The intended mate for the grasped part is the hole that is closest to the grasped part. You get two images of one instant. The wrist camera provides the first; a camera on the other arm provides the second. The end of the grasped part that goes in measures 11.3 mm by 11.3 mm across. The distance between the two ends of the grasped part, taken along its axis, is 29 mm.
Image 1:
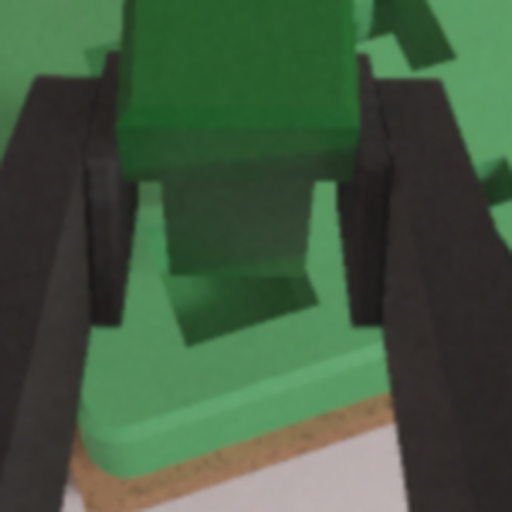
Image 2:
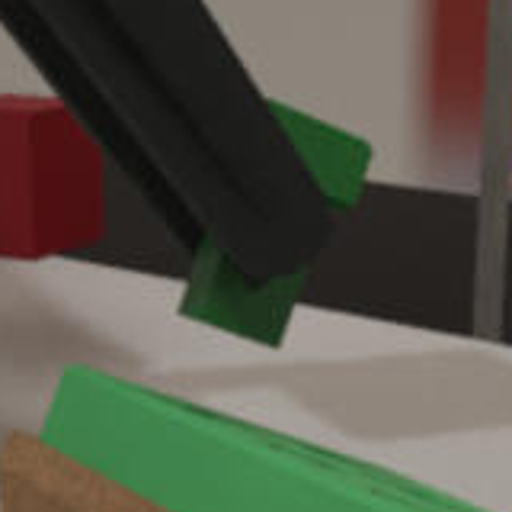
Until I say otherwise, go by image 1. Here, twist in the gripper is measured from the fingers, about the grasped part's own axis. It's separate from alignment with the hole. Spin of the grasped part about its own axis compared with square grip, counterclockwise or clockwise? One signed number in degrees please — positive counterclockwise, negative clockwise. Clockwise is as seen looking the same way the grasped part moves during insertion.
0
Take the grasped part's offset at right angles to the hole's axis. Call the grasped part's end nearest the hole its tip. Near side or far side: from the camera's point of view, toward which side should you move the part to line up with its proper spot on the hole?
Far side
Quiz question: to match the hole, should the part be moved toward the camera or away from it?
Away from it
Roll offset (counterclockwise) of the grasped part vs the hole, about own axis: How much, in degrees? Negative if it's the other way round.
-20
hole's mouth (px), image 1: (230, 265)
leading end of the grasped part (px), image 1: (237, 216)
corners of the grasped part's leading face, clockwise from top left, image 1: (172, 159), (302, 159), (304, 276), (169, 276)
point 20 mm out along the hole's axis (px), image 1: (230, 156)
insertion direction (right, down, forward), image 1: [-0.02, 0.50, 0.87]
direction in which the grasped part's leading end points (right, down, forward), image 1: [-0.02, 0.49, 0.87]
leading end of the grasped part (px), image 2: (226, 331)
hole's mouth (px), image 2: (201, 412)
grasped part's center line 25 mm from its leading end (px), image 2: (291, 149)
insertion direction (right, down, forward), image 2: [-0.35, 0.94, 0.03]
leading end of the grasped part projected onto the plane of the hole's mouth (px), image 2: (197, 411)
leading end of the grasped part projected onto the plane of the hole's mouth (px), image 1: (236, 272)
